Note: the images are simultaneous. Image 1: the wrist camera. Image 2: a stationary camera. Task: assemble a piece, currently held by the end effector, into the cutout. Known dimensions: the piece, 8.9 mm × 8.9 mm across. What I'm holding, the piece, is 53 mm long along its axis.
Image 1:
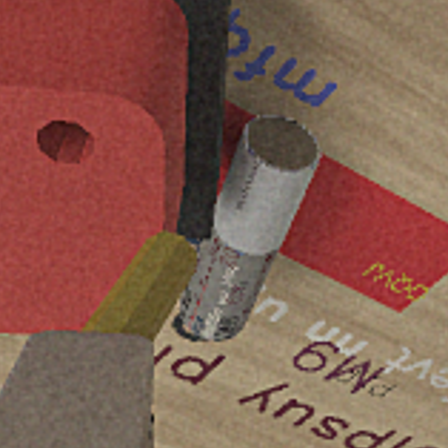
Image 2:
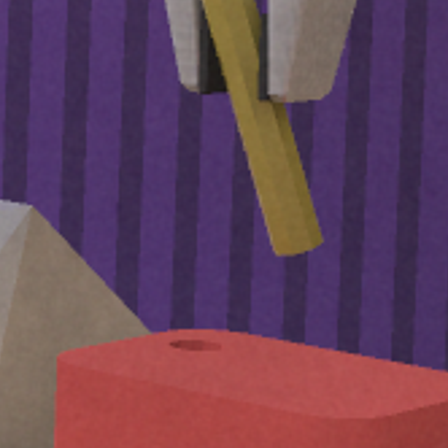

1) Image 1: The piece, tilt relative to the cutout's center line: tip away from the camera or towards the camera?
away

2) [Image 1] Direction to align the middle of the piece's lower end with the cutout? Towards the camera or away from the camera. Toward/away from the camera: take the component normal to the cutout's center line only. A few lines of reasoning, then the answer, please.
Image 1: tip at (171,255), cutout at (65,142)
Image 2: tip at (298,246), cutout at (196,345)
Let g be the gap along the axis, d the offset away from image 1's camera, and s the offset to the right in image 1
s ≈ 21.9 mm
In image 1 it looks 12.5 mm out along the axis: 0.69 g + 0.72 d - 0.07 s = 12.5
In image 2 it looks 19.3 mm out along the axis: 0.98 g - 0.14 d + 0.13 s = 19.3
Solving: g = 17.2 mm, d = 3.0 mm
Final answer: towards

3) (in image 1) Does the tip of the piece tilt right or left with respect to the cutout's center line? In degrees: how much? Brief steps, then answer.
Tip at (171,255)
10 mm back along its center line: (145,294)
If it were straight, that would be at (162,306)
The difference has a component of 19.6 px left
At about 6.49 px/mm, that's 19.6 / 6.49 = 3.0 mm
Its rear end leans asin(3.0 / 10) = 17° that way, so its tip points right
Final answer: right, 17°
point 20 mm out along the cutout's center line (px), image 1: (35,229)
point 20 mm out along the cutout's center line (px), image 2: (200,236)
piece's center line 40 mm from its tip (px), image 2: (240,42)
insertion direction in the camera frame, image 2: [-0.03, 1.00, 0.05]
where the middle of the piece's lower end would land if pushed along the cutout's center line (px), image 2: (294,338)
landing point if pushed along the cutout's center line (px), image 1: (183,180)

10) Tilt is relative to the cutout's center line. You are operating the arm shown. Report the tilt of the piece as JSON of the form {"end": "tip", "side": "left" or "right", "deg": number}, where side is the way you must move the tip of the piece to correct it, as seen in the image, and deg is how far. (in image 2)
{"end": "tip", "side": "left", "deg": 17}

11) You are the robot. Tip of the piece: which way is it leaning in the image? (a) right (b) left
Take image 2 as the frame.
a
